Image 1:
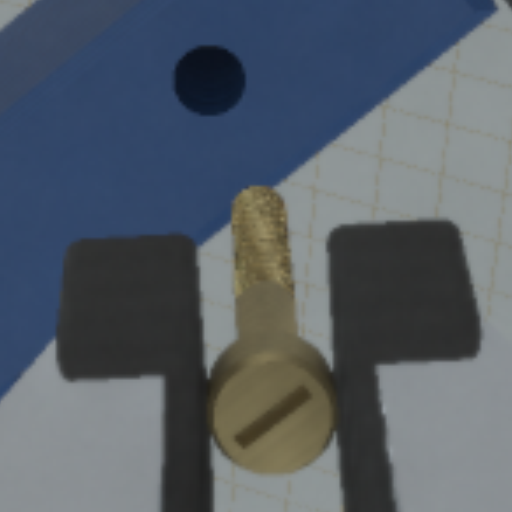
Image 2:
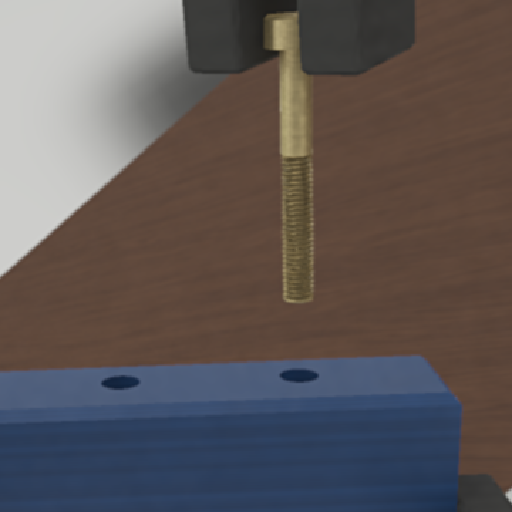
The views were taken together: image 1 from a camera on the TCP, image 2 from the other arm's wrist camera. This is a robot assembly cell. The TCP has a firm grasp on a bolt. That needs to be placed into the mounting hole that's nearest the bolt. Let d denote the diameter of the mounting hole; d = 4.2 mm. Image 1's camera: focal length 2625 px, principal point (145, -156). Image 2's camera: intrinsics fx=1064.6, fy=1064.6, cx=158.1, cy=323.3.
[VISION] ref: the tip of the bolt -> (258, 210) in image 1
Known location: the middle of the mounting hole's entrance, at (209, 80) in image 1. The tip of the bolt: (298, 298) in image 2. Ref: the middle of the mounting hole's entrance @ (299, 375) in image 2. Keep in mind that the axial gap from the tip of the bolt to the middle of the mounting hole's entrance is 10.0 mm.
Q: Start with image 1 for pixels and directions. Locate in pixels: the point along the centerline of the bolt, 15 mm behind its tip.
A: (265, 315)
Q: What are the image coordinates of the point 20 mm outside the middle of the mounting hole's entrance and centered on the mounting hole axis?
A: (209, 179)
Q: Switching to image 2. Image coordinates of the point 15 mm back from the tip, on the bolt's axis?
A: (296, 146)
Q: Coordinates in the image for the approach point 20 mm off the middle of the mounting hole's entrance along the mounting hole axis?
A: (300, 187)
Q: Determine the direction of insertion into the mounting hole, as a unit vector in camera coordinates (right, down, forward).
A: [0.03, 0.95, 0.30]
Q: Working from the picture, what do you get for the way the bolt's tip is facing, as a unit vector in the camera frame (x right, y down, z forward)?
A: [0.06, 0.94, 0.33]
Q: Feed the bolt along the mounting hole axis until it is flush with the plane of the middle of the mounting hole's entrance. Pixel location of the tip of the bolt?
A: (298, 393)
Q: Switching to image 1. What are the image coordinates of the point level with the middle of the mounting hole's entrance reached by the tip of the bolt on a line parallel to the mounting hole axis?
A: (255, 159)
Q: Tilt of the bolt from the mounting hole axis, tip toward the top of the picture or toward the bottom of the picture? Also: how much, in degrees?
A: 2° up
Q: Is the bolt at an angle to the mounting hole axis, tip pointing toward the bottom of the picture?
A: No
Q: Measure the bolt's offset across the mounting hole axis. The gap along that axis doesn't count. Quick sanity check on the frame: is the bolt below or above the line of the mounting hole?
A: Below
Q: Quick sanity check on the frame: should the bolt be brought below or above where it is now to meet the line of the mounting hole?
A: Above
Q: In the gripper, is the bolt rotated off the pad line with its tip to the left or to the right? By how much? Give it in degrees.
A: 0°
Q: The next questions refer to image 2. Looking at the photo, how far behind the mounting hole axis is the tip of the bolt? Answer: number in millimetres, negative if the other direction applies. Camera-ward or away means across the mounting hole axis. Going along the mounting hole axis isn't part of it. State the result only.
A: -5.3
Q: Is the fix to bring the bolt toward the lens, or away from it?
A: Away from the lens, 5.3 mm.
